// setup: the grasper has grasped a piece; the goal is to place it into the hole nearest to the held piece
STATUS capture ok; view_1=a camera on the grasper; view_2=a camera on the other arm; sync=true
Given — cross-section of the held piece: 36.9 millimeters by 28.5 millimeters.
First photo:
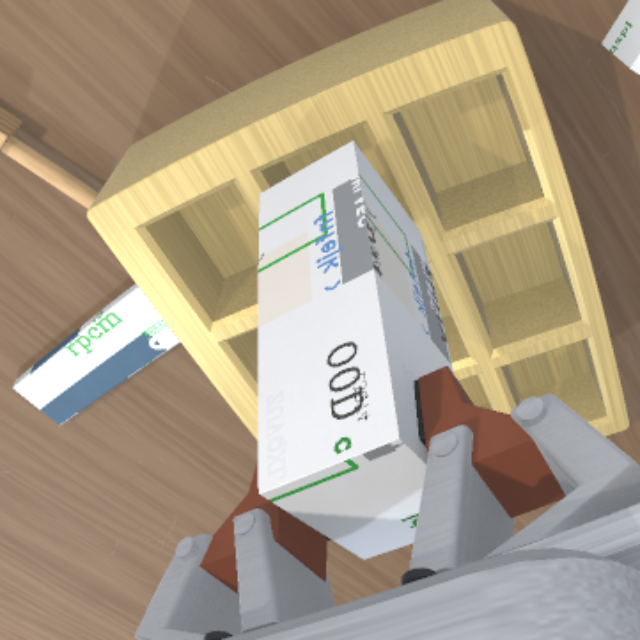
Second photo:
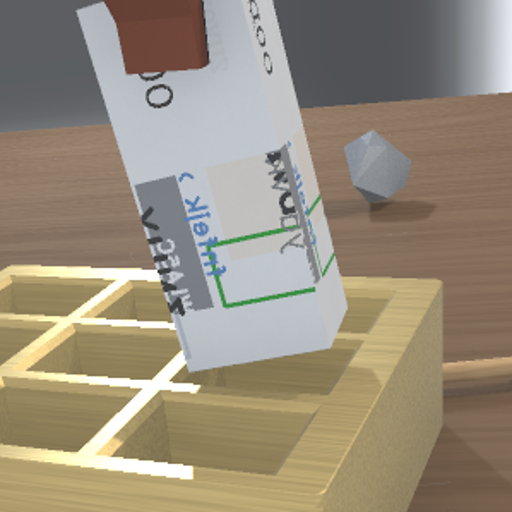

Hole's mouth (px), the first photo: [341, 209]
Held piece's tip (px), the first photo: [343, 213]
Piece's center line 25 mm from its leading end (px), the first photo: [351, 275]
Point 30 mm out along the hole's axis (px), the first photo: [339, 266]
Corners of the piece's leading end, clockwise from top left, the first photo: [259, 193], [353, 140], [421, 233], [335, 276]
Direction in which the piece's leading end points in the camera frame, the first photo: [-0.08, -0.81, 0.58]
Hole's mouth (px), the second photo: [267, 360]
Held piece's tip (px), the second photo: [270, 339]
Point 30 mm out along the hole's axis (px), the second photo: [258, 250]
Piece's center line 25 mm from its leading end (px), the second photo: [244, 247]
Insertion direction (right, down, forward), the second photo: [0.10, 0.90, 0.42]
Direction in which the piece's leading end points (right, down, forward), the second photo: [0.27, 0.90, 0.34]
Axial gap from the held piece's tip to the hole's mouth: 7 mm
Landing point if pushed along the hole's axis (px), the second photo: [272, 363]
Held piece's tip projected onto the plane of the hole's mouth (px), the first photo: [343, 202]

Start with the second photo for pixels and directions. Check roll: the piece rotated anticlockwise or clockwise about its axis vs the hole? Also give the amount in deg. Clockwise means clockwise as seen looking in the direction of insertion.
7.1° anticlockwise

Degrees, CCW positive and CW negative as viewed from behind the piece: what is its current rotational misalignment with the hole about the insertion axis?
7.1°

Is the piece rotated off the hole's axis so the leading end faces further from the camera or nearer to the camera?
Nearer

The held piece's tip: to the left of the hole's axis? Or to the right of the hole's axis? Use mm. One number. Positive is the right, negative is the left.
+1

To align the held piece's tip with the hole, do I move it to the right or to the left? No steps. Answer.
Left

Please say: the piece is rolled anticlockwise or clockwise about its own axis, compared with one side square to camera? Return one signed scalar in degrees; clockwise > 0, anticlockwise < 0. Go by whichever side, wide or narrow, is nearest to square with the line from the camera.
+17.7

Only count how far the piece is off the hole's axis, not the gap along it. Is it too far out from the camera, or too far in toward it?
Too far in toward the camera, 2 mm.

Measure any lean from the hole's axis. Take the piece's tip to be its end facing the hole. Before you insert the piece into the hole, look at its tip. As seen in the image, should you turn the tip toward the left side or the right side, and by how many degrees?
The left side, 10.3 degrees
